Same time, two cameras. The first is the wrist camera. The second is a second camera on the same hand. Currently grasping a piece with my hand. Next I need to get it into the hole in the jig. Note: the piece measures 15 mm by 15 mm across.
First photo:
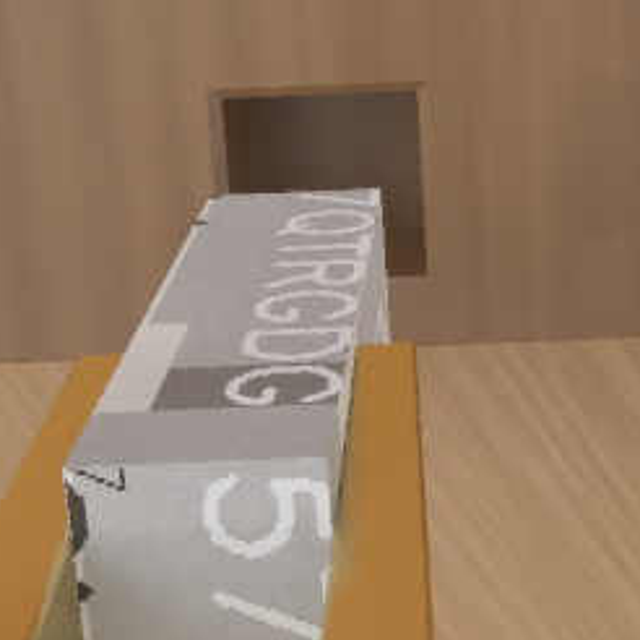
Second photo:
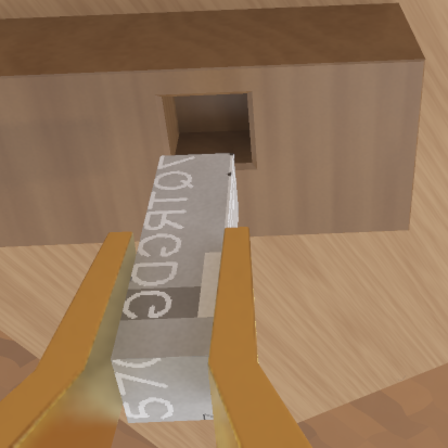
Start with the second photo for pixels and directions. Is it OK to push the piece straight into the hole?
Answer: Yes. It's lined up and straight, so guide it straight in.
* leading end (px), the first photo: (301, 272)
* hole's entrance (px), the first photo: (324, 192)
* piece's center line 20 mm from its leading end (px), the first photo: (272, 366)
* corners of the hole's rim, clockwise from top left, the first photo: (218, 101), (417, 93), (427, 280), (235, 287)
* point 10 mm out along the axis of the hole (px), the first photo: (314, 224)
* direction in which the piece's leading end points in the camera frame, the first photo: [-0.01, -0.25, 0.97]
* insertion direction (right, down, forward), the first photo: [-0.01, -0.25, 0.97]
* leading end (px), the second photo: (200, 183)
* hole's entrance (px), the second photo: (208, 133)
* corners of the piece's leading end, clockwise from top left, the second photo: (160, 155), (233, 152), (238, 209), (169, 211)
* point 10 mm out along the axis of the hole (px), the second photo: (204, 157)
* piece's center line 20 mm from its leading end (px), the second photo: (191, 249)
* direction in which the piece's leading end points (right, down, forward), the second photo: [-0.02, -0.53, 0.85]
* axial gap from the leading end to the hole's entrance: 20.5 mm
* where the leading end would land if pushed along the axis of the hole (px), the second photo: (208, 130)
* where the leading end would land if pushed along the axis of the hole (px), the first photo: (324, 200)

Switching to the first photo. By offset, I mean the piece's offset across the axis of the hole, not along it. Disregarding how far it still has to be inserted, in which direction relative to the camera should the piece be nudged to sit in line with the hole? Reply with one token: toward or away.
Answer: toward
